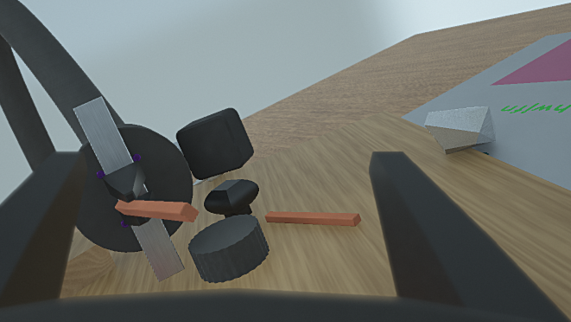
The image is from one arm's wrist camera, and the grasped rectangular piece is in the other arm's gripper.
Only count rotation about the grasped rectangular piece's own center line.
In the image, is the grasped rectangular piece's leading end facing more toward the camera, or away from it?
toward
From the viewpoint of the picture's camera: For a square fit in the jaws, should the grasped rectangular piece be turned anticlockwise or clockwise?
clockwise
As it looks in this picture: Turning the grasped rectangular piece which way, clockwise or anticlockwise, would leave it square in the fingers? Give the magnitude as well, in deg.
29° clockwise
